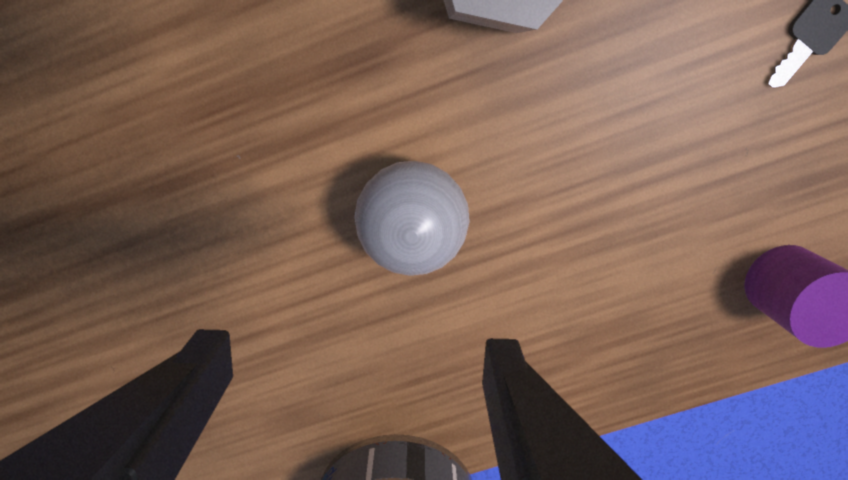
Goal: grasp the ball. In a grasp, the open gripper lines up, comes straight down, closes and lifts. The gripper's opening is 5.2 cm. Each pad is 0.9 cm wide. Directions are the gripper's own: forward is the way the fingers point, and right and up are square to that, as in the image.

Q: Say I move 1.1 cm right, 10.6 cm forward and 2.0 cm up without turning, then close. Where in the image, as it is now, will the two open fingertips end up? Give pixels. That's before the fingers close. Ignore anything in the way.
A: (347, 160) and (483, 165)

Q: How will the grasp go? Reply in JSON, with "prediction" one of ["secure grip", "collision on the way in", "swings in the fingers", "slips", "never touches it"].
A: {"prediction": "slips"}
